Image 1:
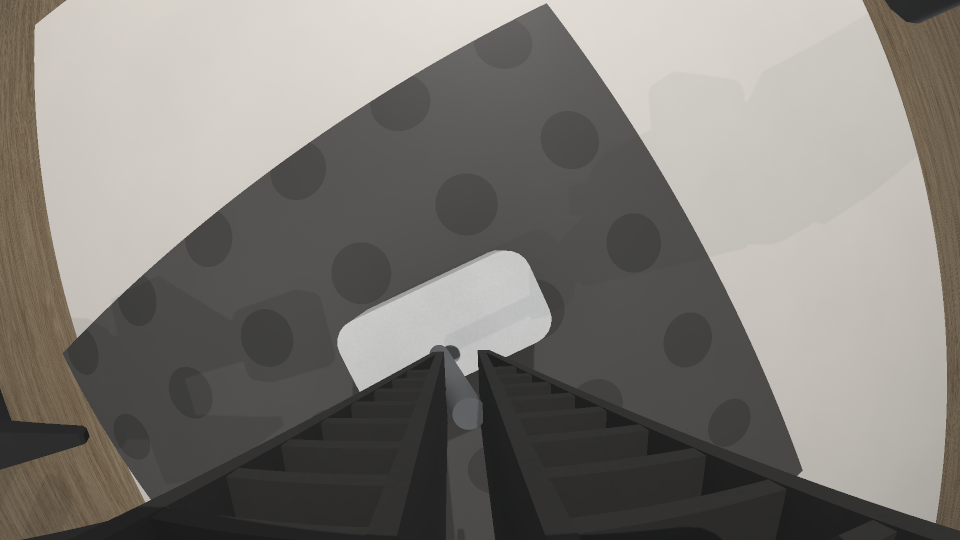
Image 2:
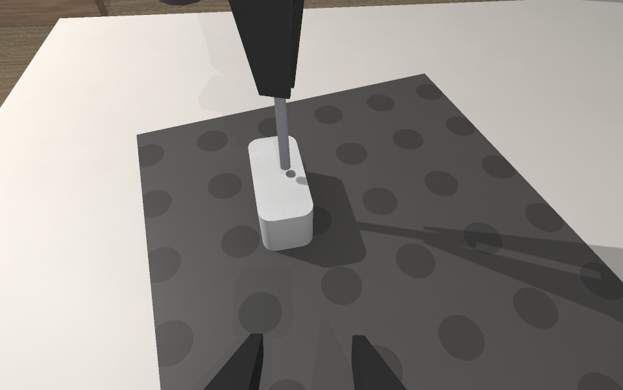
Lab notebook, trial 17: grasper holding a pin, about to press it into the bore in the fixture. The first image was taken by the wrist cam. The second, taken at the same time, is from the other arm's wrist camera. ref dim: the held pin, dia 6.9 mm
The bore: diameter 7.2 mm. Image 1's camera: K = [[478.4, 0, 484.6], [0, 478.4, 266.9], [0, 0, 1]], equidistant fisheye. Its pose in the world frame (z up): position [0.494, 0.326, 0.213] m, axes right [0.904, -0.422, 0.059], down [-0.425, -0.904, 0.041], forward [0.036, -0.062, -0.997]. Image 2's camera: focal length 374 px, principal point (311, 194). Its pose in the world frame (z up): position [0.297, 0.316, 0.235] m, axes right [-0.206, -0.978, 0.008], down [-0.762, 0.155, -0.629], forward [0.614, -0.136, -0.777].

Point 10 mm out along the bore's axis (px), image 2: (290, 163)
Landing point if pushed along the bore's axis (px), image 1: (440, 348)
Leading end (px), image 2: (285, 166)
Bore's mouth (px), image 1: (450, 355)
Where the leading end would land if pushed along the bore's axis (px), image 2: (286, 176)
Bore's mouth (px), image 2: (291, 173)
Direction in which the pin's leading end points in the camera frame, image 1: [-0.18, 0.01, 0.98]
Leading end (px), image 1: (439, 354)
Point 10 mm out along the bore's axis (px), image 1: (450, 361)
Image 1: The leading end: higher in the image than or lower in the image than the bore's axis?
Higher
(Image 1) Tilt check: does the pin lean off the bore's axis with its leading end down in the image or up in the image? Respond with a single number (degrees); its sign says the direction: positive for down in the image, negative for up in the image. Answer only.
+3
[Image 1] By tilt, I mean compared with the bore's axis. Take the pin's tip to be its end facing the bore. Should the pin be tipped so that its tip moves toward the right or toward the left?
Its tip should move toward the right.
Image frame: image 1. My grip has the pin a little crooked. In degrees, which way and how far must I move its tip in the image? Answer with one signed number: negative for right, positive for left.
-7°
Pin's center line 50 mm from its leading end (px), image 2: (280, 101)
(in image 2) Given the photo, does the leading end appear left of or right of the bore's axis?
Left
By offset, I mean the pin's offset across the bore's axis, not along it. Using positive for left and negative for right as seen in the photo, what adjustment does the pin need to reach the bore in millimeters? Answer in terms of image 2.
-3.7 mm
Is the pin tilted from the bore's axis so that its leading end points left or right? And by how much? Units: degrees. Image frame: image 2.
Right, 1°
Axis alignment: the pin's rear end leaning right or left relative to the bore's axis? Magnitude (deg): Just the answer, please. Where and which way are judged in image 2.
Left, 1°
